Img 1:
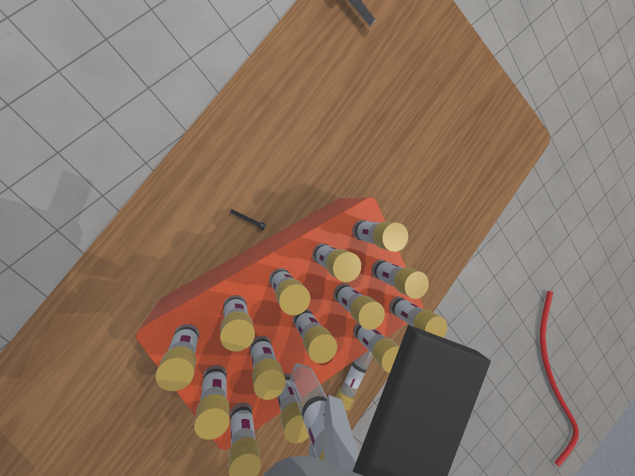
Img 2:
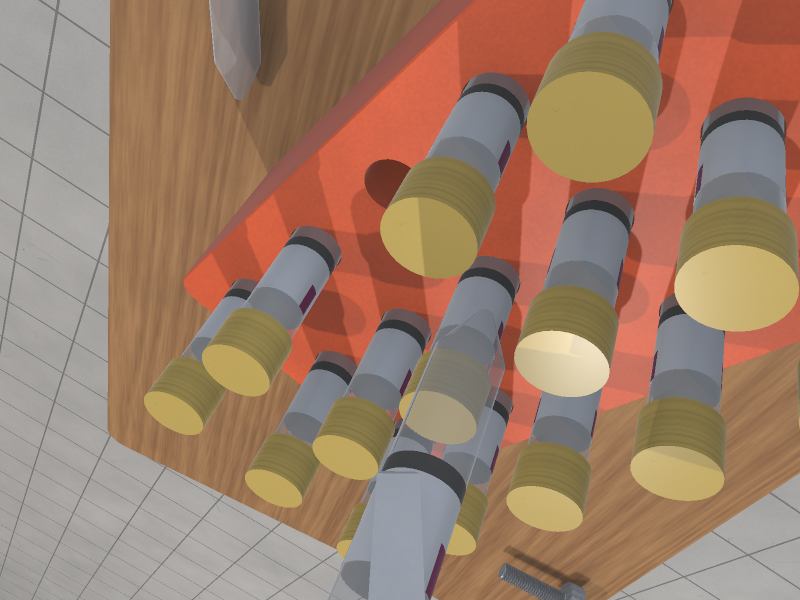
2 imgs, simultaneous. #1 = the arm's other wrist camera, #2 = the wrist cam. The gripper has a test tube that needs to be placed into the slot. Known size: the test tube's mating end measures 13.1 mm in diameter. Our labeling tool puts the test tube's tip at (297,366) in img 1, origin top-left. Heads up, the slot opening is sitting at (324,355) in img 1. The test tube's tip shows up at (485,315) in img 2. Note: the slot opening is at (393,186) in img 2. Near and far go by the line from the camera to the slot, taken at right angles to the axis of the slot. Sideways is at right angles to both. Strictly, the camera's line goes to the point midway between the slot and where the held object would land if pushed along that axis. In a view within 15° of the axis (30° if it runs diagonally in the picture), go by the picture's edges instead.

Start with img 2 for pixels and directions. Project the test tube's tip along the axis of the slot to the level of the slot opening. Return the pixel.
(519,223)
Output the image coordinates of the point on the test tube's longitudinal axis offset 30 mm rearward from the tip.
(438,441)
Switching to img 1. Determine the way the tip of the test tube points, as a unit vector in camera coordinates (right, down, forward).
[-0.30, -0.11, 0.95]
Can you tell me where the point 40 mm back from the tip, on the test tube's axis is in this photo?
(318,415)
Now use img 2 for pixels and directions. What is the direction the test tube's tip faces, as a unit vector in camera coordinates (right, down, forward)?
[0.33, -0.66, 0.67]
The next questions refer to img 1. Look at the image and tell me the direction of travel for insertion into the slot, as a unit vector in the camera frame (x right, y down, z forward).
[-0.30, -0.11, 0.95]
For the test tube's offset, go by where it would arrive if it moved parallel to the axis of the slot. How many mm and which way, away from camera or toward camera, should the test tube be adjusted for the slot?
22.8 mm away from the camera.
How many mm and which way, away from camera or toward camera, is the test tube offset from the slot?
22.8 mm toward the camera.
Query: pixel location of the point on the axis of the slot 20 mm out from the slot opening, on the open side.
(334,371)
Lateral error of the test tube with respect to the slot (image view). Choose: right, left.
Left
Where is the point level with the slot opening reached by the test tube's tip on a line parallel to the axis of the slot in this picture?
(286,342)
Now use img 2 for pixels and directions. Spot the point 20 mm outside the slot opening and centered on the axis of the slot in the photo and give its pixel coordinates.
(360,242)
